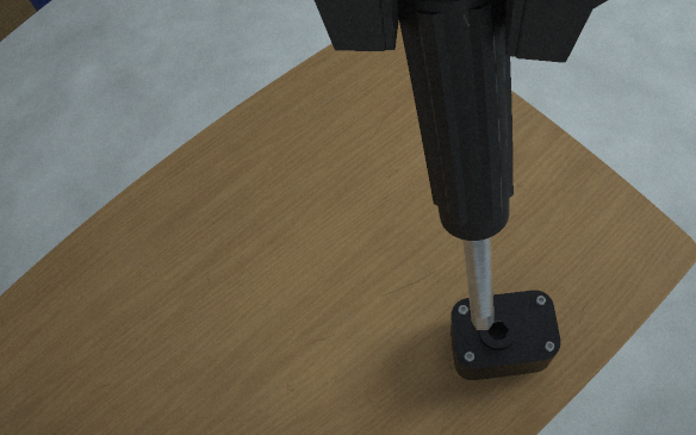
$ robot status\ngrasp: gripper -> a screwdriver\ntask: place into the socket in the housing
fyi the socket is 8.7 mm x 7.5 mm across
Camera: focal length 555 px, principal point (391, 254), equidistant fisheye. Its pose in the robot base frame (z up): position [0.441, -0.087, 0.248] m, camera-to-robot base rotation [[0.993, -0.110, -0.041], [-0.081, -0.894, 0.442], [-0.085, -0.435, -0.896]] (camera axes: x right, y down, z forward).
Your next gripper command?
Swing the screwdriver's tail end 8° to the right and 8° toward the viewer, pivoting on its leading end. Roll it 10° anticlockwise, as seen from its tail end. Move the screwdriver 6.5 mm to the right and 10.9 mm away from the viewer. Then guide it straight in.
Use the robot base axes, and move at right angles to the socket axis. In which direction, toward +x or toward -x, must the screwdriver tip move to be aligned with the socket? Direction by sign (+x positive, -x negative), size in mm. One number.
10.1
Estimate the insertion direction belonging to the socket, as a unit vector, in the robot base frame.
[0.00, 0.00, -1.00]
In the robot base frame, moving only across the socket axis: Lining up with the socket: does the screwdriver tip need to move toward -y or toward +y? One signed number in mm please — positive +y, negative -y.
7.7
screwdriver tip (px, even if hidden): (482, 322)
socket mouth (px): (498, 330)
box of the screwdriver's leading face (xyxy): [473, 314, 492, 329]
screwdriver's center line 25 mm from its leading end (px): (480, 284)
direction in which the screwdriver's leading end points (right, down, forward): [0.17, 0.58, 0.80]
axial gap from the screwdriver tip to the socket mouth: 36.4 mm
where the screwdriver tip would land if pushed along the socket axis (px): (476, 350)
